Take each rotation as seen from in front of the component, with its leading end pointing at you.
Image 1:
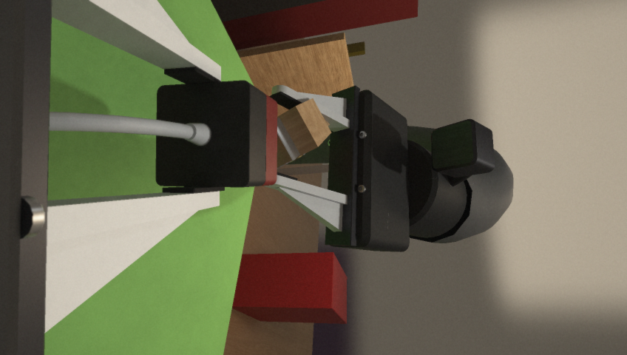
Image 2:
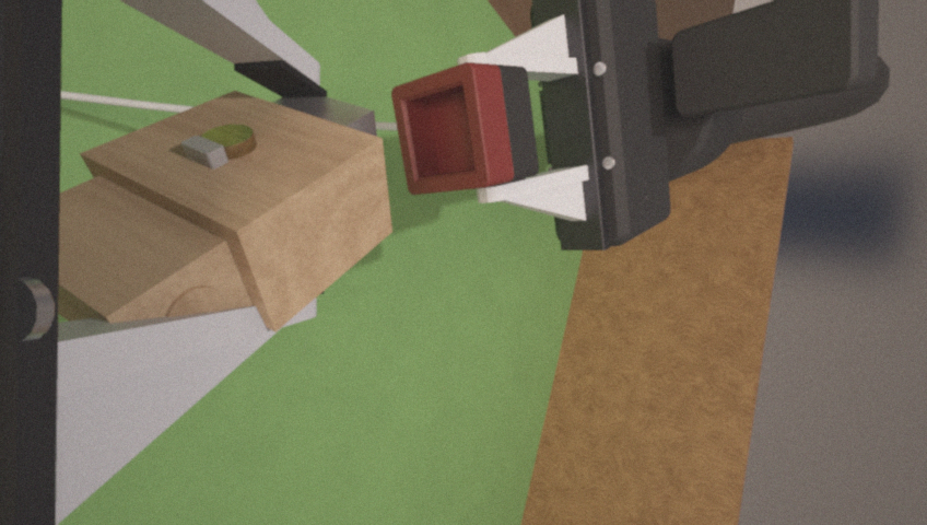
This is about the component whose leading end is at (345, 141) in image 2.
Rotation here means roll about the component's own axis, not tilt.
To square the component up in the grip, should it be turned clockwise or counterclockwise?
clockwise

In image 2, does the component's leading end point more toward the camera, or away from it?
away
